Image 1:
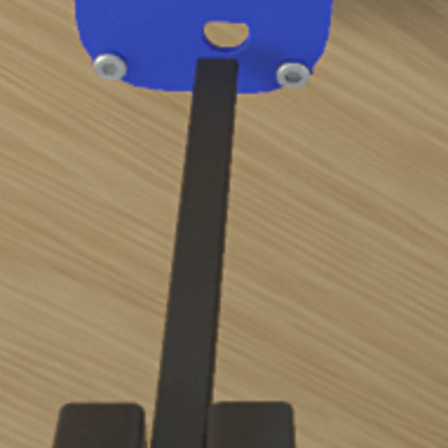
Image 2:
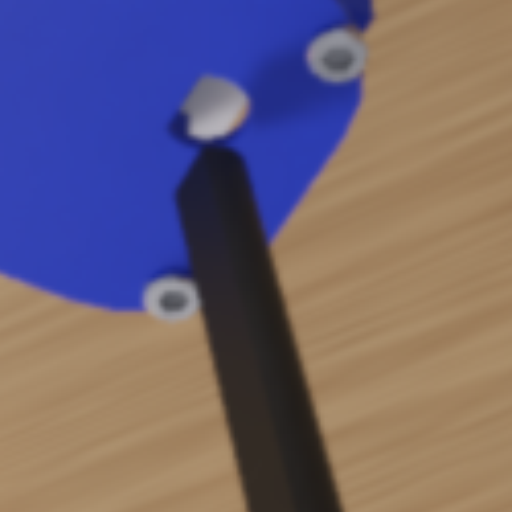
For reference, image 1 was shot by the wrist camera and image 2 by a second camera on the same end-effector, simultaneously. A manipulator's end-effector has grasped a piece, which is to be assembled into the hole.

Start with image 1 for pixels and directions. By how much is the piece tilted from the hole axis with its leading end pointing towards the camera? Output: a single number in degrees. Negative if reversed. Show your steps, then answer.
If it were straight, the piece would be seen about 38° from end-on
It's seen about 50° from end-on
Its rear end leans 50 - 38 = 12° away from the camera, so its leading end points towards the camera
So: 12
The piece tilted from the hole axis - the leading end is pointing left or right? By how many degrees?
1° right
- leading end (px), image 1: (217, 64)
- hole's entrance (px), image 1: (226, 35)
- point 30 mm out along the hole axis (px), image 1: (217, 160)
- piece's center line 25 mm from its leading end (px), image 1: (204, 198)
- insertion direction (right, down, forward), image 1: [0.04, -0.55, 0.84]
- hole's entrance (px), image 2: (207, 113)
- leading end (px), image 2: (207, 172)
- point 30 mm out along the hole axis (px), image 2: (209, 335)
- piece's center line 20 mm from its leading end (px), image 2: (250, 342)
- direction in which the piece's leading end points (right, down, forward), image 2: [-0.28, -0.59, 0.76]
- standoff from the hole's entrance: 7.3 mm
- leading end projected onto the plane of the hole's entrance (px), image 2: (206, 124)
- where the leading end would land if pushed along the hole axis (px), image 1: (219, 37)
